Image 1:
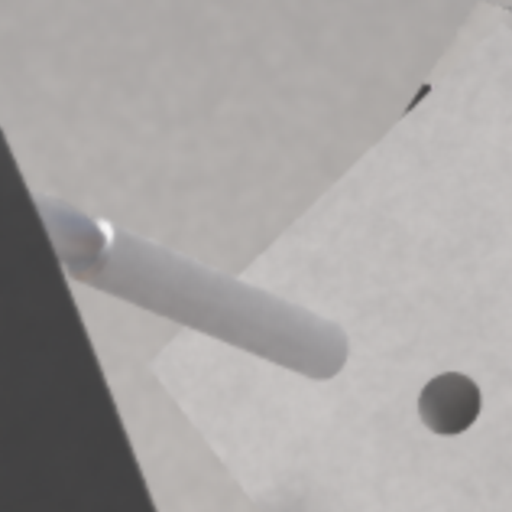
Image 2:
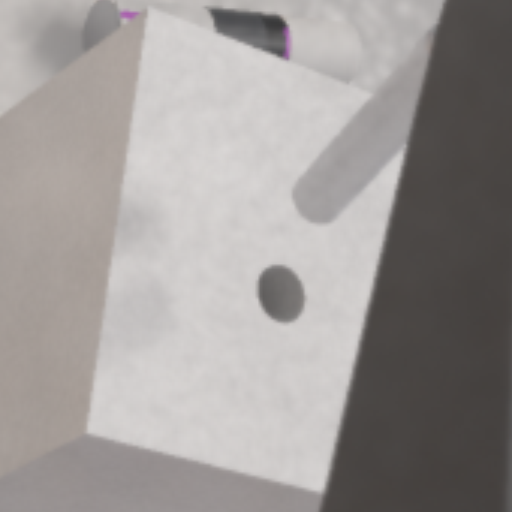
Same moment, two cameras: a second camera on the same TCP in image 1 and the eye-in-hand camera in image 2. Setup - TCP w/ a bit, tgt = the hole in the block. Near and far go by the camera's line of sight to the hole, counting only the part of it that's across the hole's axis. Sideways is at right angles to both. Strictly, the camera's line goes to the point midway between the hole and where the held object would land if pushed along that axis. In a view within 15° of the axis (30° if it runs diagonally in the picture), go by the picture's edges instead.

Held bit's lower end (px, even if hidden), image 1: [327, 351]
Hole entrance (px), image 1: [449, 403]
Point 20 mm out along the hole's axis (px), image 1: [358, 319]
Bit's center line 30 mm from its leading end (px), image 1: [114, 259]
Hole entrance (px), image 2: [281, 293]
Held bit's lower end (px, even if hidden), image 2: [315, 201]
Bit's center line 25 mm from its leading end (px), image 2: [415, 90]
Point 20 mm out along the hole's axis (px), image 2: [391, 235]
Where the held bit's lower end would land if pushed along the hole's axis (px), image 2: [250, 238]
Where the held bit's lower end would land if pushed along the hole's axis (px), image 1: [383, 401]
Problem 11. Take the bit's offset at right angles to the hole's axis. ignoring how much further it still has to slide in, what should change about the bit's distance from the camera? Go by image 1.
make it closer
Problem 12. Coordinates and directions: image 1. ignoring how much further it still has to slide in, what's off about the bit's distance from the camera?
it's too far
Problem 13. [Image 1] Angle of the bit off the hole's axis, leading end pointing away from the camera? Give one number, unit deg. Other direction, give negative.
-4
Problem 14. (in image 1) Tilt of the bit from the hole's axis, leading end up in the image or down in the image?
Up
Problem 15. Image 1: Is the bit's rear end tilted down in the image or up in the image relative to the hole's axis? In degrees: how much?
Down, 12°
